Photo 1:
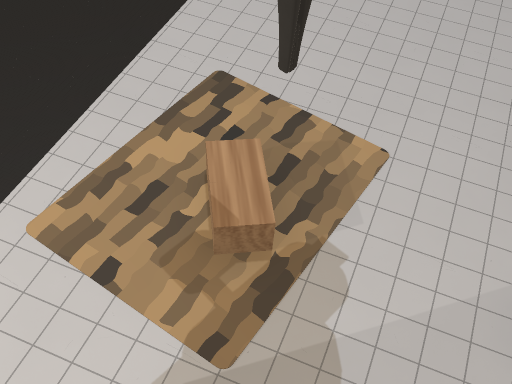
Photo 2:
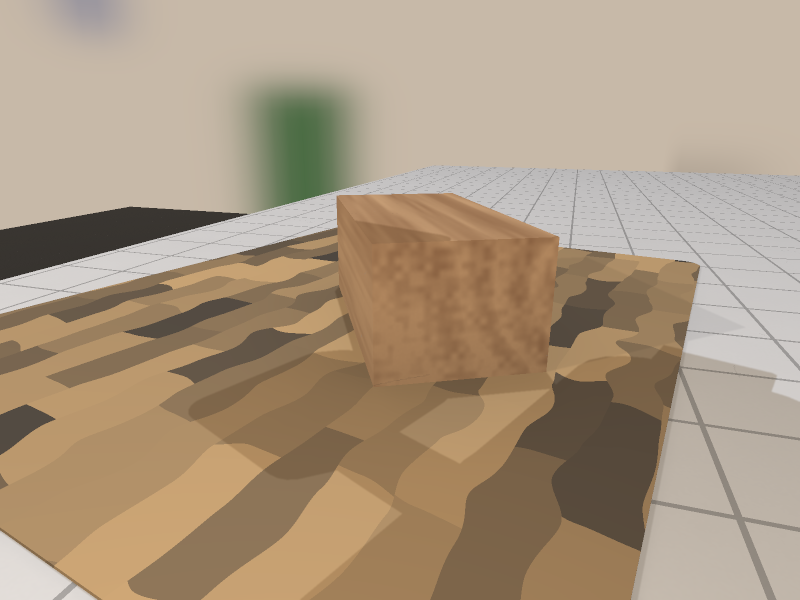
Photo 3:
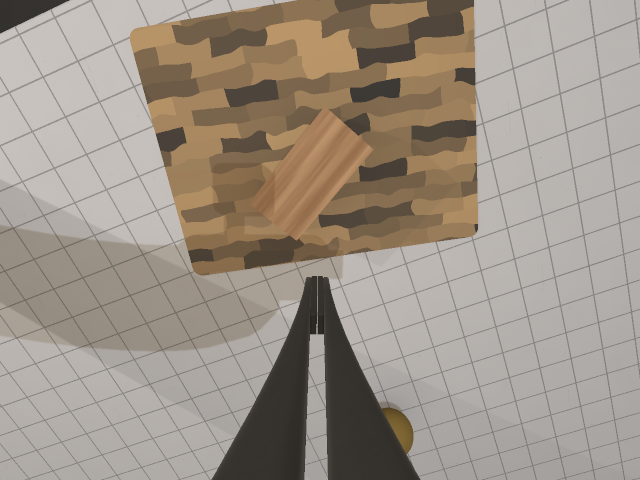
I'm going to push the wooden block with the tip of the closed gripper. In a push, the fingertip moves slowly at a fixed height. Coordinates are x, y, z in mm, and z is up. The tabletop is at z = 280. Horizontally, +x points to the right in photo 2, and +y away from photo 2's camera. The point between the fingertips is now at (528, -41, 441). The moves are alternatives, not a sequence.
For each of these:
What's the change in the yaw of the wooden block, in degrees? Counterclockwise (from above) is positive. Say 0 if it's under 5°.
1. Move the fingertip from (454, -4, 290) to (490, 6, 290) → -25
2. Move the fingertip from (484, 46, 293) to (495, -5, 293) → 0
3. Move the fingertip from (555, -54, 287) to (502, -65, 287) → -30
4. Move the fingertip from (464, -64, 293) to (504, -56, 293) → 25
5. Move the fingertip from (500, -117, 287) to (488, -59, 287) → -8
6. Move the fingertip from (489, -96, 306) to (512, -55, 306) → 14
